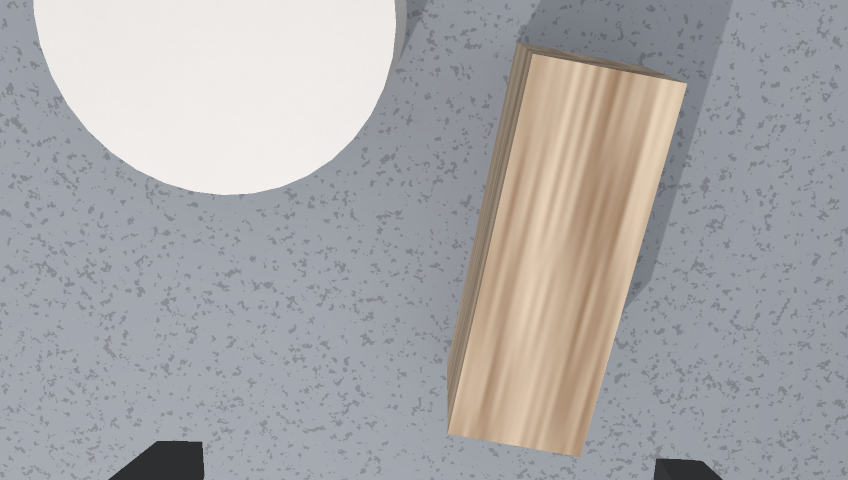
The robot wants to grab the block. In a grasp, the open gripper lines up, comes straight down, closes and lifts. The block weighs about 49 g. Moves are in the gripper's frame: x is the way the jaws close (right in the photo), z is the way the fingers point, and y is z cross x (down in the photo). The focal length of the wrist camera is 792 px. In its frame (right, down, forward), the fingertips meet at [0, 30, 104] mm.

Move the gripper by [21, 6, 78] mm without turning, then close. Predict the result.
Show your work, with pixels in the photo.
Open fingertips: [395, 290] and [656, 299]
Their height above the table: 18 mm
Way in: clear.
The fingers overlap it by 16 mm from their tips.
Width at the pads: 31 mm
Once gripped, the pads press on it about 10° from head-on.
Weight: about 49 g
Center of mass: [548, 245], 12 mm horizontally from the middle of where it's gripped
The pads can hold that.
Answer: It's held firmly, and lifts cleanly.
